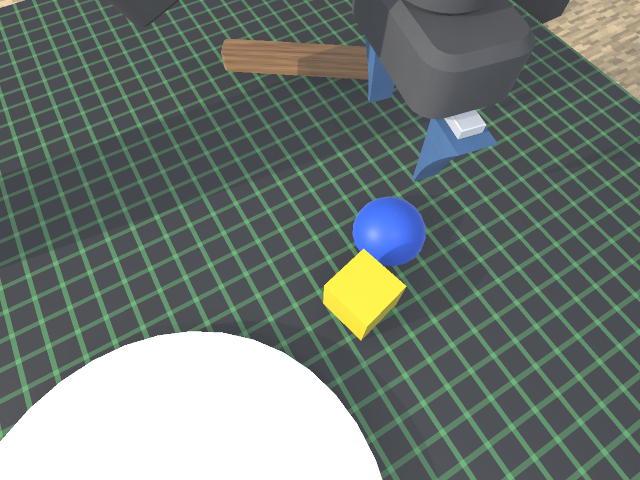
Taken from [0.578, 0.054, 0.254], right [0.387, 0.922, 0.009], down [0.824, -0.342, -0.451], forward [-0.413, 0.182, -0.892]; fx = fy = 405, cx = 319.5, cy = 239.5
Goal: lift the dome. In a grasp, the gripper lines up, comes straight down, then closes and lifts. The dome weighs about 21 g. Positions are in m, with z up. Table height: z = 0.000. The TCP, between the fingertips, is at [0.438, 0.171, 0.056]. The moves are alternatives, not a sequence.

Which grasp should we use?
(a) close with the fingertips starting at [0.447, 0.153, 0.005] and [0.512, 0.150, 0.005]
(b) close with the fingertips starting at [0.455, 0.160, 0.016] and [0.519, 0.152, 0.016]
(a)
